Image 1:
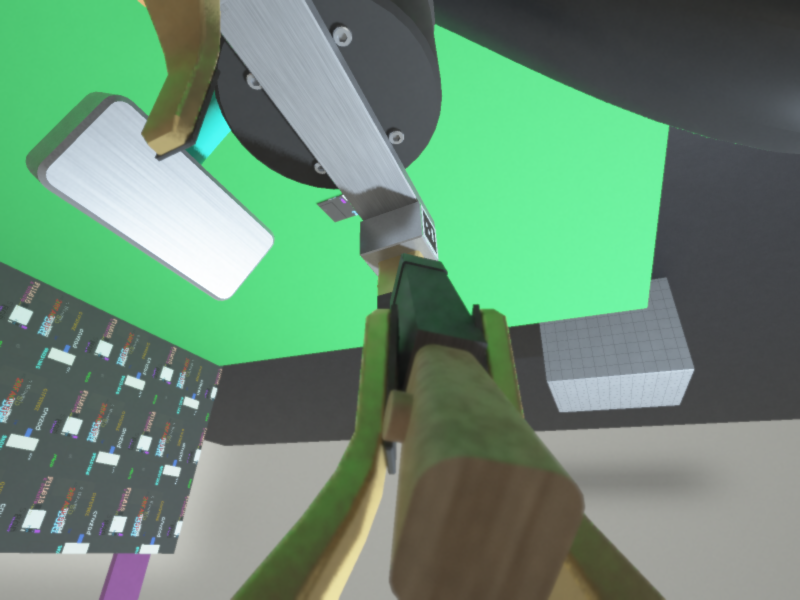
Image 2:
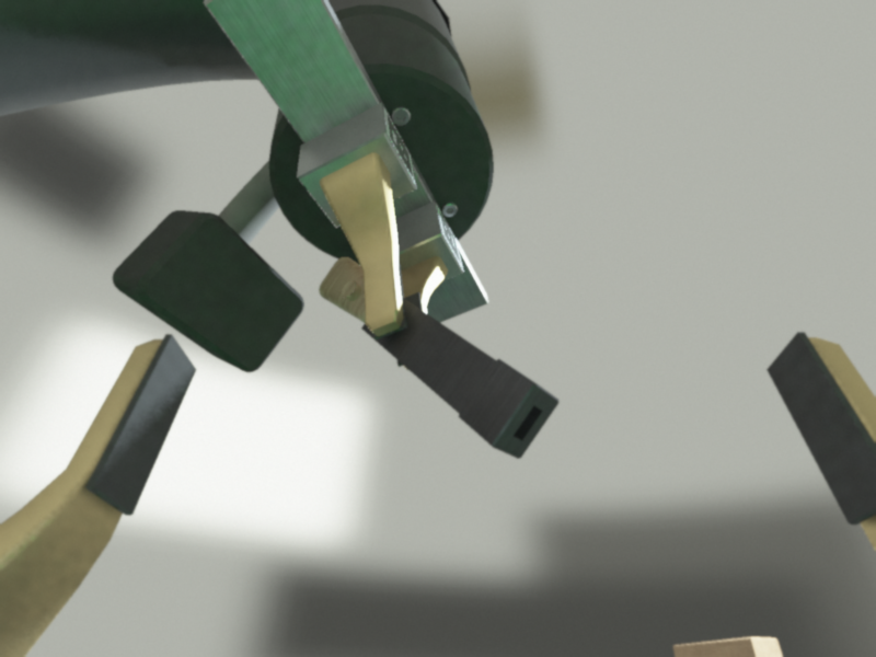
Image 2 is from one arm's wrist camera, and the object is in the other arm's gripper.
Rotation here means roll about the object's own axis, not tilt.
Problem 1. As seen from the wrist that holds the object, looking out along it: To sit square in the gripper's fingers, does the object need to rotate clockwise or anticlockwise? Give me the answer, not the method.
Anticlockwise

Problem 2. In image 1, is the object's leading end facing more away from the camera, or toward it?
Away
